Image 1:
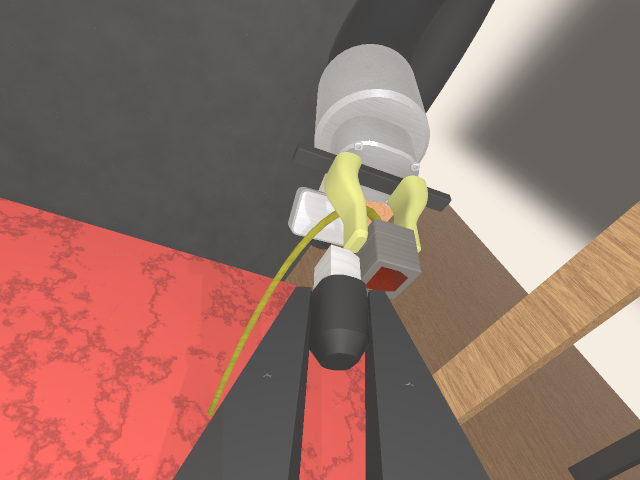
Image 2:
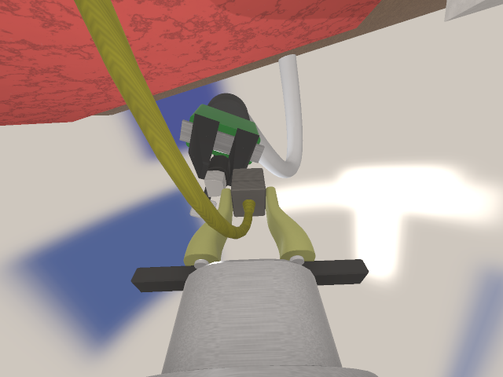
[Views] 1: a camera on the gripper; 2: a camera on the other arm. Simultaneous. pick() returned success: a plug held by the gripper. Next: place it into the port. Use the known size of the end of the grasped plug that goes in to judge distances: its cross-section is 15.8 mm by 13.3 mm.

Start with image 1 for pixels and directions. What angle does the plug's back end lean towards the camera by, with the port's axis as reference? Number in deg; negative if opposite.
1
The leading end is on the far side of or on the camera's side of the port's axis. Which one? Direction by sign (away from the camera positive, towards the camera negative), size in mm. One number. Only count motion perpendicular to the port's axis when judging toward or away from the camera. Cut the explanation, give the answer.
-18.1
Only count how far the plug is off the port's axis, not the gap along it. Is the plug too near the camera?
Yes
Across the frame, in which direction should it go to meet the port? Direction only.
right
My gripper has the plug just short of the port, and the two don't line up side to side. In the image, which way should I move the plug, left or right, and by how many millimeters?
Right, 19.5 mm
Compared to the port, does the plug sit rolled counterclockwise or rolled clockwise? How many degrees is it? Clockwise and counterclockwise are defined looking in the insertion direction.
Clockwise, 2°
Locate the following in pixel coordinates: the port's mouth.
(386, 281)
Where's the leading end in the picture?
(337, 260)
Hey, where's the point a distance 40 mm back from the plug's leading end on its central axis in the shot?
(339, 357)
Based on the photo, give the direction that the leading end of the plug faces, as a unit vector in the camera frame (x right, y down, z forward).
[0.02, -0.74, 0.67]
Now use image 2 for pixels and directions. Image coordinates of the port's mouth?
(248, 181)
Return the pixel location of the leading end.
(214, 188)
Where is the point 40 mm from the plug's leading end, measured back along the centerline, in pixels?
(221, 163)
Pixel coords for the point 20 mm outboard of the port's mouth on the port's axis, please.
(248, 167)
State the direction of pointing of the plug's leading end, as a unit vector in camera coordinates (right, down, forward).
[0.02, 0.60, -0.80]
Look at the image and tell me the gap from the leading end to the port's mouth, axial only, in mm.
1.8 mm
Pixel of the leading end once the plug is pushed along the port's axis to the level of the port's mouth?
(214, 190)
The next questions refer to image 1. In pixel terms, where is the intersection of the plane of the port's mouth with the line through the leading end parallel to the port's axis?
(337, 257)
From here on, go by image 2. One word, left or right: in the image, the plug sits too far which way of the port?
left
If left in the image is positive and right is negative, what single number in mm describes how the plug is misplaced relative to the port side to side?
+24.2 mm
